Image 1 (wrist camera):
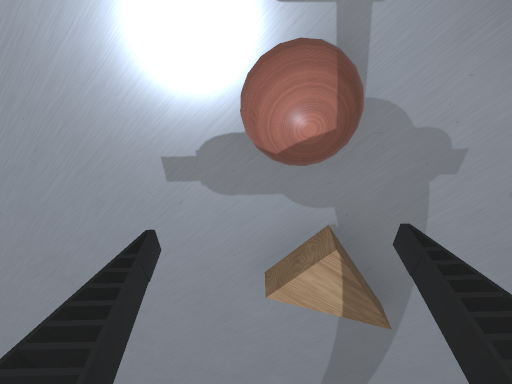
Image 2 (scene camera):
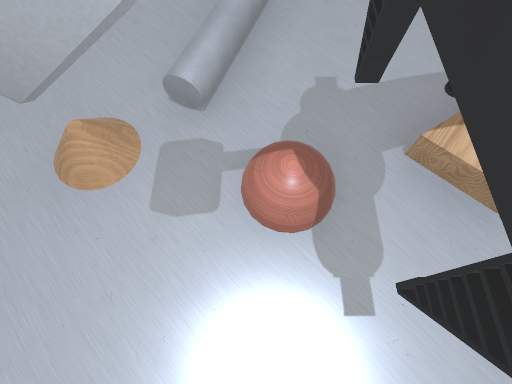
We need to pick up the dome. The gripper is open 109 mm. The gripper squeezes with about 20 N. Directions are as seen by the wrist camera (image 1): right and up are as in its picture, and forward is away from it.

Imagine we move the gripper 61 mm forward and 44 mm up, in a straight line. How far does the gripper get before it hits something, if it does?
About 57 mm

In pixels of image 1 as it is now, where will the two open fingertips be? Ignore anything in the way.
(189, 160) and (349, 156)

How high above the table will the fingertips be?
-19 mm

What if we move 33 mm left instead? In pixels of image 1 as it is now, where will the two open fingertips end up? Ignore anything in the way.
(87, 240) and (324, 234)

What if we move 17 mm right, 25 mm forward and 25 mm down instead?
(205, 277) and (404, 273)

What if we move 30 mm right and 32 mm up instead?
(223, 171) and (461, 164)

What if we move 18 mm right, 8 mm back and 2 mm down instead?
(192, 248) and (446, 242)
